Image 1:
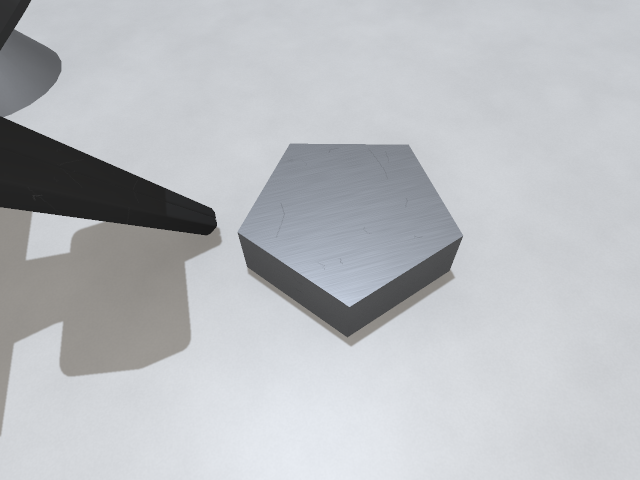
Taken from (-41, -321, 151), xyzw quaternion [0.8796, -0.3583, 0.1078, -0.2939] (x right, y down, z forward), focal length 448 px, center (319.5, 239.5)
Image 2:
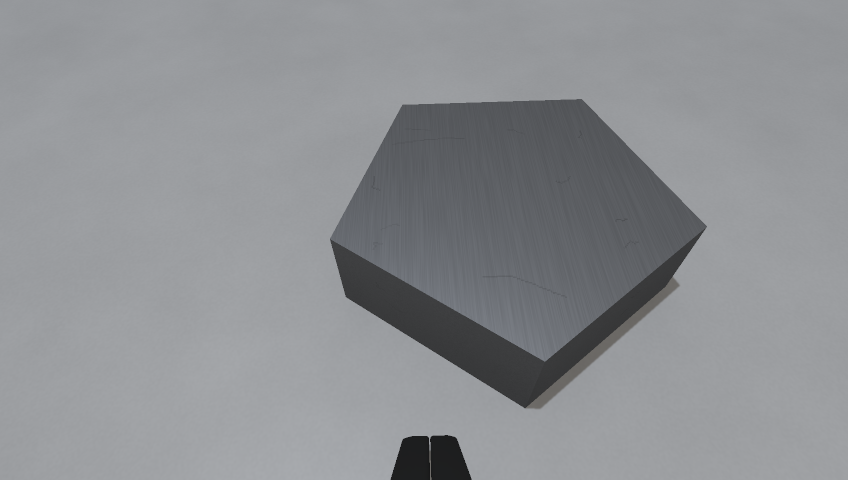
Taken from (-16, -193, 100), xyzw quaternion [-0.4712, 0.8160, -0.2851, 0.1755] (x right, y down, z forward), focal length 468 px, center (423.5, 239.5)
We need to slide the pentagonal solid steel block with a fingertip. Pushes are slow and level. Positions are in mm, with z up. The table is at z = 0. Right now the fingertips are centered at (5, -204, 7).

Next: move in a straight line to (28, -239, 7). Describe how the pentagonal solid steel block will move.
It slides, and turns counterclockwise by about 10° (seen from above).

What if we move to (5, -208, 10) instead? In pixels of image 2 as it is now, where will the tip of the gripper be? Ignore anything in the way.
(446, 434)
